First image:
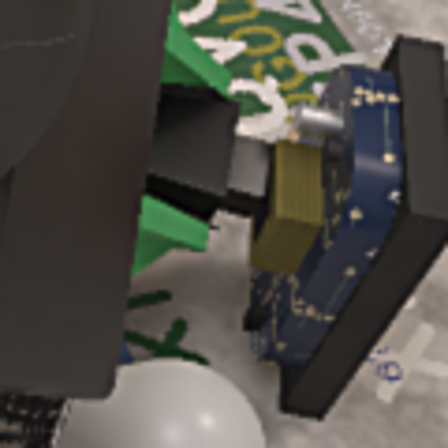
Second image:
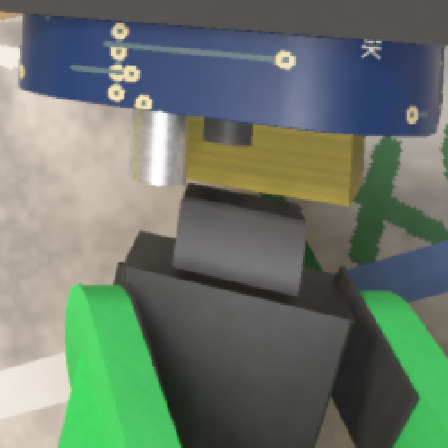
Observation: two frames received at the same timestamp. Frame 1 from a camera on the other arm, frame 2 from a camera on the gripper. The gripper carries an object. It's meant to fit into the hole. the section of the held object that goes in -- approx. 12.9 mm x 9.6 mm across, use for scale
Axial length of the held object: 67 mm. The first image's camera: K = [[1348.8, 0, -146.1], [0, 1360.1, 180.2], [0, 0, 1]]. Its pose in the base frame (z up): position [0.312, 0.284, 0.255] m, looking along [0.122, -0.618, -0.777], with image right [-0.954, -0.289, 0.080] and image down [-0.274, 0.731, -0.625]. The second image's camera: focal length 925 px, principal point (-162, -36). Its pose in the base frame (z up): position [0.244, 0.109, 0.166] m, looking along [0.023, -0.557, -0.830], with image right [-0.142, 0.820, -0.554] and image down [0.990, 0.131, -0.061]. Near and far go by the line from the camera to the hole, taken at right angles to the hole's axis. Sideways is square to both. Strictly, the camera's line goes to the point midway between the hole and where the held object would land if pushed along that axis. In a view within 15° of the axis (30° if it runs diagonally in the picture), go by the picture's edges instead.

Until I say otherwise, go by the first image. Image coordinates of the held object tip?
(261, 181)

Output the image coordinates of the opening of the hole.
(262, 202)

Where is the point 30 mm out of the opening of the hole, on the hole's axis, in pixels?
(117, 171)

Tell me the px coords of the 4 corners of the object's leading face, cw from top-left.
(272, 144), (264, 196), (250, 217), (259, 167)

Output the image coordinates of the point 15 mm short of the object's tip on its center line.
(188, 161)

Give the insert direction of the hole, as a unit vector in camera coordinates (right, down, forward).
[0.98, 0.21, -0.07]

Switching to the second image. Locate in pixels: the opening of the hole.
(258, 179)

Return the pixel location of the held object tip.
(243, 200)

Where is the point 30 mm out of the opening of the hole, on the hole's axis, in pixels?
(244, 431)

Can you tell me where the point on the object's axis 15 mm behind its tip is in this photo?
(226, 328)

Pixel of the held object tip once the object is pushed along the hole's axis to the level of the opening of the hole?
(244, 184)

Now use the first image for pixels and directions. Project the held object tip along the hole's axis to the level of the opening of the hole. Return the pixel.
(270, 183)

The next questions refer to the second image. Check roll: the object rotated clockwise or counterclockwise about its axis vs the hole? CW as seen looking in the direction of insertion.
Clockwise

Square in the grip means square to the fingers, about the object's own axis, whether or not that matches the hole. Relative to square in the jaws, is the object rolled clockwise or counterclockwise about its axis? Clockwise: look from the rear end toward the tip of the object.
Counterclockwise

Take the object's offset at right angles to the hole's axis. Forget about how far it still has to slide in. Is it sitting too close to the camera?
Yes

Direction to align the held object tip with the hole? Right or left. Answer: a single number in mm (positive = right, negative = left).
+1.5

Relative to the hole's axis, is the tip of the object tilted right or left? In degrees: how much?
4° right

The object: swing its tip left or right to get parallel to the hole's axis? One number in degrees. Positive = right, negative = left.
-4

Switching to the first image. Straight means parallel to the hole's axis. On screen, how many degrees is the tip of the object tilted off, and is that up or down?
3°, down
